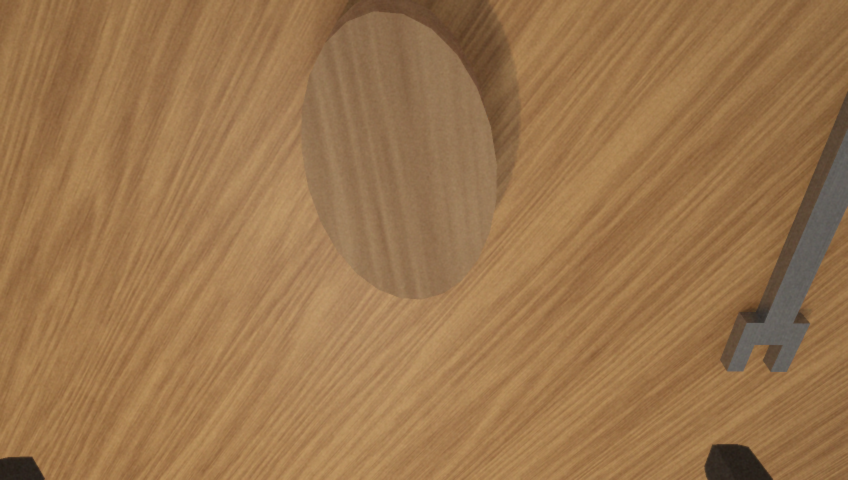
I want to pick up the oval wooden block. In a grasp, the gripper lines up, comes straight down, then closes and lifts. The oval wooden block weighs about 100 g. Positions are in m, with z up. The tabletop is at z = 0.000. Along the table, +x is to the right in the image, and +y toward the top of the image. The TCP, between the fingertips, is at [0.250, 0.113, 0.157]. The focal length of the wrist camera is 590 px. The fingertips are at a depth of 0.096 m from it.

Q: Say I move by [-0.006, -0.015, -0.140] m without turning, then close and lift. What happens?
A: It's held firmly, and lifts cleanly.

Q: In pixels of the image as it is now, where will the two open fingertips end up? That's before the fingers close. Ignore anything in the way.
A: [238, 173] and [527, 167]

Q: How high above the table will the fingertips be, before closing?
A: 0.018 m

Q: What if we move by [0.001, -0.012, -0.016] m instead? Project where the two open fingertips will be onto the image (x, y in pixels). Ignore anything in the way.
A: [110, 435] and [664, 424]

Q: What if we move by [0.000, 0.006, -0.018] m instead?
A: [80, 362] and [676, 351]

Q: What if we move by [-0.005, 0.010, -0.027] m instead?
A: [72, 316] and [640, 305]
